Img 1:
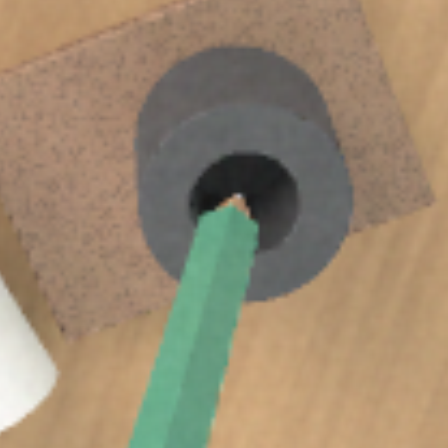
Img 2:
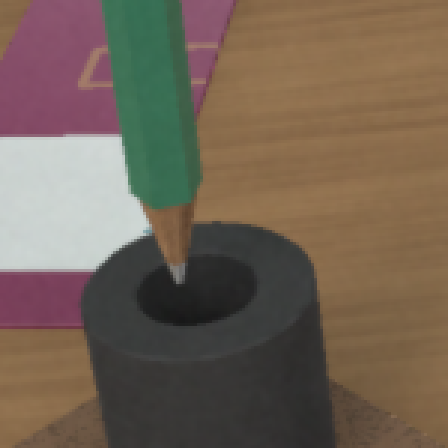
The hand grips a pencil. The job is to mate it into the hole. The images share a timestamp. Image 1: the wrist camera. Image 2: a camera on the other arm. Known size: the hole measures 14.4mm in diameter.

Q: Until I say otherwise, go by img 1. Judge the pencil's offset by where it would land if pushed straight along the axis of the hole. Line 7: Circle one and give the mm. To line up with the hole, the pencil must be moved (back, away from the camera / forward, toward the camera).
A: Back, away from the camera, 2 mm

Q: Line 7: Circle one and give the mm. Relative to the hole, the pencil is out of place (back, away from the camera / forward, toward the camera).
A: Forward, toward the camera, 2 mm

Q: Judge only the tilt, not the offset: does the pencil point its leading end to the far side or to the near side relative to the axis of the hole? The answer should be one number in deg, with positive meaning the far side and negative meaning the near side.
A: +2

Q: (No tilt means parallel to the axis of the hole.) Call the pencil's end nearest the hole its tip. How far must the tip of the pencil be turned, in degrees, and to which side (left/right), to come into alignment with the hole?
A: 9 degrees, left
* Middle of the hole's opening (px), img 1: [245, 205]
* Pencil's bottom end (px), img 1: [238, 196]
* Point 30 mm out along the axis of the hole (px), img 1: [262, 293]
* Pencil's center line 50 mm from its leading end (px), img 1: [196, 348]
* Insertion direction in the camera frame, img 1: [0.04, -0.36, 0.93]
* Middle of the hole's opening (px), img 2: [196, 286]
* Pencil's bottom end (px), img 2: [179, 280]
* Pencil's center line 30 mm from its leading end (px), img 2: [151, 77]
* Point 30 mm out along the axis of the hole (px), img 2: [160, 63]
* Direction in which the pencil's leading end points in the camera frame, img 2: [0.11, 0.74, 0.66]
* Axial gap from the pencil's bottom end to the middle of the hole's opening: 2 mm
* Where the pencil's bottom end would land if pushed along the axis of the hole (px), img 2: [182, 296]
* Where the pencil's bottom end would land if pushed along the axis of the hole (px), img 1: [237, 190]

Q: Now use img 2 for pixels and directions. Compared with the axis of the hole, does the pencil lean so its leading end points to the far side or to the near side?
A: Far side

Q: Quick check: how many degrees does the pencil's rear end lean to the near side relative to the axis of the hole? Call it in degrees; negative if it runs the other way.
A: +9

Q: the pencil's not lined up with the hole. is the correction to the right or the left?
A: to the right

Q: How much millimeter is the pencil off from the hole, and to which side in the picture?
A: 2 mm to the left
